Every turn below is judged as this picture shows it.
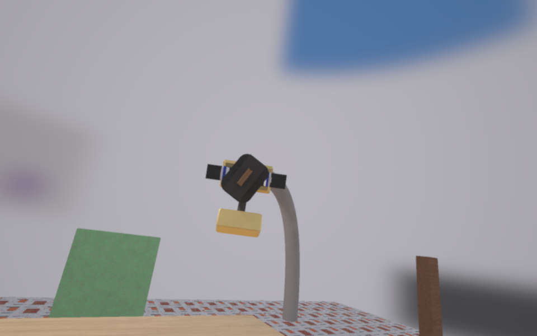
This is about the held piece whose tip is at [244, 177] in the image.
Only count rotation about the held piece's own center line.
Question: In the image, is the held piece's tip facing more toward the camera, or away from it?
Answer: Toward
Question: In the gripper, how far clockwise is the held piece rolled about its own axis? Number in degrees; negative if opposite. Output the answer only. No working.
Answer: 30
